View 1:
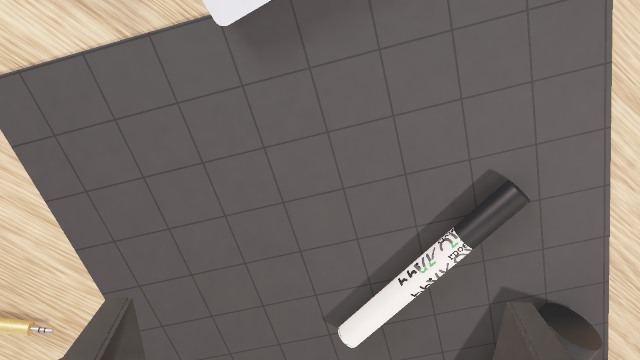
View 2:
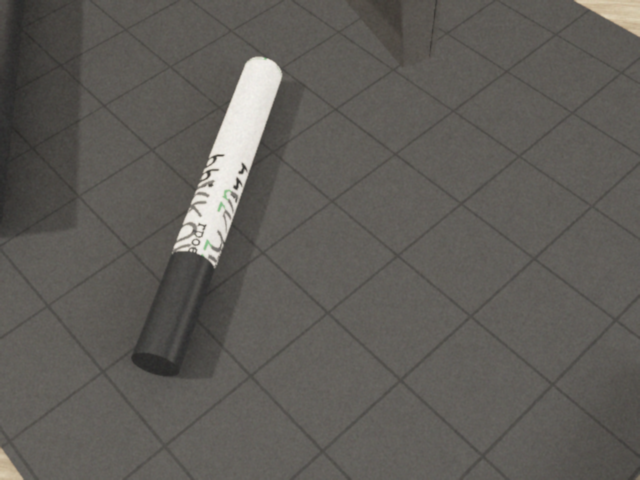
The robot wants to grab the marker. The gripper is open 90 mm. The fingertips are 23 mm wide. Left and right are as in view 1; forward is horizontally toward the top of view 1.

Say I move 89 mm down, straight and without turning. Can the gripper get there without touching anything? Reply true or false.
true

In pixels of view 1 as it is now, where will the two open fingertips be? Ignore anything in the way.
(213, 172) and (428, 175)

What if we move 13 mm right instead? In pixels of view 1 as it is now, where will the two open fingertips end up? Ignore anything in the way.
(193, 332) and (550, 337)

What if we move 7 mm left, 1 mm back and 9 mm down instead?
(127, 311) and (461, 316)

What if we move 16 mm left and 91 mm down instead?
(175, 170) and (389, 173)
